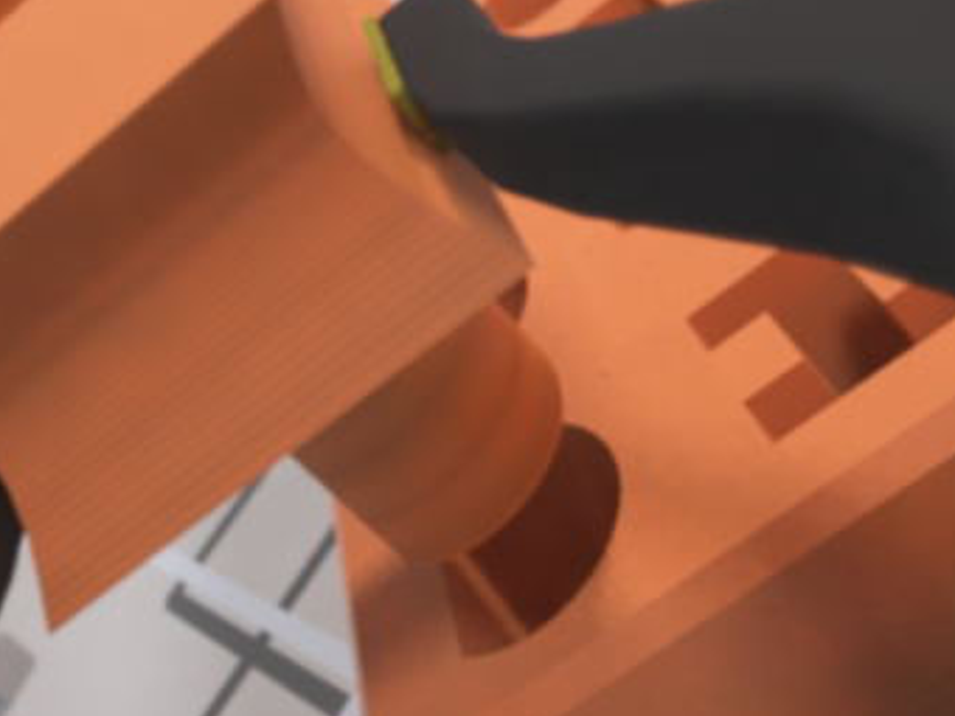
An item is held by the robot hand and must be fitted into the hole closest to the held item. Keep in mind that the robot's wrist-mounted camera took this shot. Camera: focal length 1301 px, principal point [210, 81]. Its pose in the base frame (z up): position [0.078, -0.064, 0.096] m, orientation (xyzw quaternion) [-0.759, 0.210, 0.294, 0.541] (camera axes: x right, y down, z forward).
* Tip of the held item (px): [455, 452]
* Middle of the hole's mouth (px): [504, 533]
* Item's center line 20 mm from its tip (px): [295, 297]
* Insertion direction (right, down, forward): [0.67, 0.70, 0.24]
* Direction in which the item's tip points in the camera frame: [0.67, 0.68, 0.29]
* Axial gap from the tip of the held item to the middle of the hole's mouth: 8.3 mm
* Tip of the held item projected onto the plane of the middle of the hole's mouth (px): [518, 515]
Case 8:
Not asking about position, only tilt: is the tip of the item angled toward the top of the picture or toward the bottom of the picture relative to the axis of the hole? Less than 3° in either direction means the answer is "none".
none
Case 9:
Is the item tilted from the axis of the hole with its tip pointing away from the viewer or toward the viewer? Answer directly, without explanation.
Away
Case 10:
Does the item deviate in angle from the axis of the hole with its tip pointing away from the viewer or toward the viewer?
Away
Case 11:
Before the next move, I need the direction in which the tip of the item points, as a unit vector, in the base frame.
[0.00, 0.05, -1.00]
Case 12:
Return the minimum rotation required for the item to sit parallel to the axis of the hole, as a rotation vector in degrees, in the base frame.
[-3, 0, 0]
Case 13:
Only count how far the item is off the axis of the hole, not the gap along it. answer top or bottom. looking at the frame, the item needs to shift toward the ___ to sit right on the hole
bottom
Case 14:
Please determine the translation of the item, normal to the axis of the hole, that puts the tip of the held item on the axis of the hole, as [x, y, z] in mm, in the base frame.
[-1.7, -0.8, 0.0]
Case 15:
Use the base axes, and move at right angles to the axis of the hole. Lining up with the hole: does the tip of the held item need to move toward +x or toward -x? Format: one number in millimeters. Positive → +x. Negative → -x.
-1.7
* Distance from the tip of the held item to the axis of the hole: 1.9 mm
